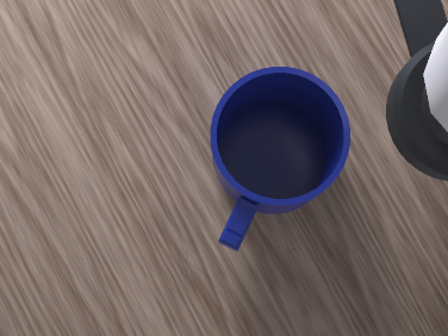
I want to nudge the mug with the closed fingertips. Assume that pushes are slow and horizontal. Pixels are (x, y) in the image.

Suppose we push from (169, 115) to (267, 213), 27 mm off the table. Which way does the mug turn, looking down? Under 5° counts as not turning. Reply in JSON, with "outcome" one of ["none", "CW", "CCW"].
{"outcome": "CCW"}
